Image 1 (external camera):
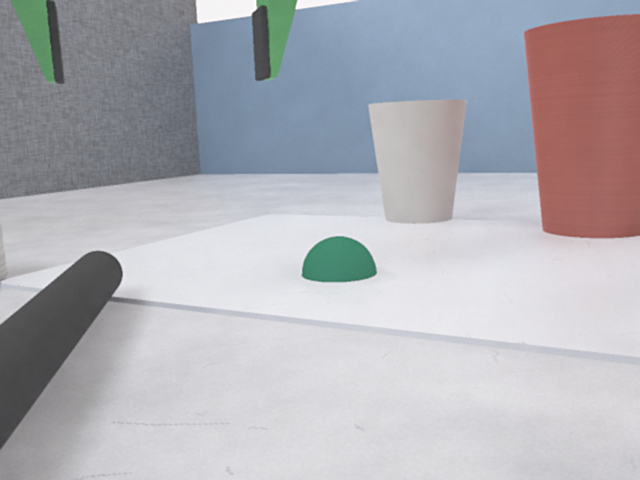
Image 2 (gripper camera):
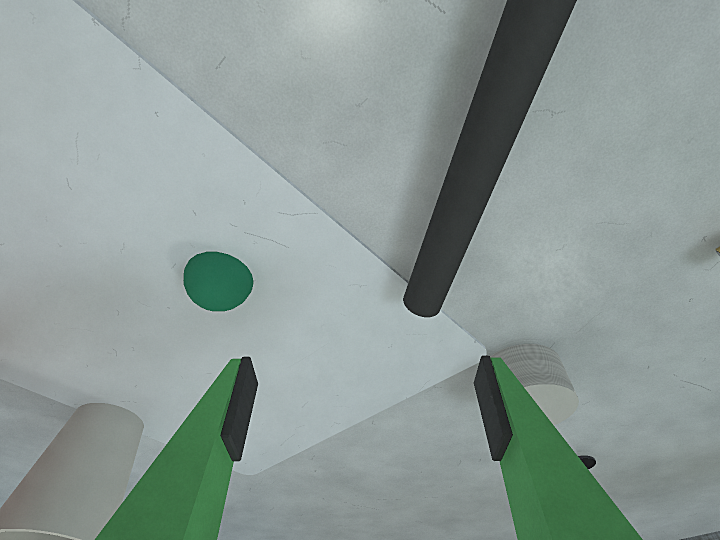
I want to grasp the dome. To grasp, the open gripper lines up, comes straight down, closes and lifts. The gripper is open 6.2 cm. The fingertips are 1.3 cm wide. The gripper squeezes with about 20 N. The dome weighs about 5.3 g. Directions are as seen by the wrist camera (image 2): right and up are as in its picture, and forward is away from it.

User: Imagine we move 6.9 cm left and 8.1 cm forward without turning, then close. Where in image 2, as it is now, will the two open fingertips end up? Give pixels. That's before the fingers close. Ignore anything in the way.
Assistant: (152, 328) and (282, 327)

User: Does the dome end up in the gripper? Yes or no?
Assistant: No

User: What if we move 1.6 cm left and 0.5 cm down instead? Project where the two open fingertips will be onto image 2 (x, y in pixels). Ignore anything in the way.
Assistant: (197, 388) and (419, 387)

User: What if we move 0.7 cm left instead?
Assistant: (231, 369) and (452, 368)

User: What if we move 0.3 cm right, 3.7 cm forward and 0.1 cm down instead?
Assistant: (287, 347) and (455, 346)

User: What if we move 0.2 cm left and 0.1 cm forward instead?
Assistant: (250, 368) and (469, 367)

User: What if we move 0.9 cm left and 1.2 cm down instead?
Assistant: (223, 412) and (445, 412)

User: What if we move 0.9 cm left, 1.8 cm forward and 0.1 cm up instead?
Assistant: (242, 353) and (434, 352)

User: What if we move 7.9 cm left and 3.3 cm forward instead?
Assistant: (59, 347) and (229, 346)

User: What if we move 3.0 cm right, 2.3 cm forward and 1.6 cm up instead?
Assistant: (360, 304) and (545, 303)
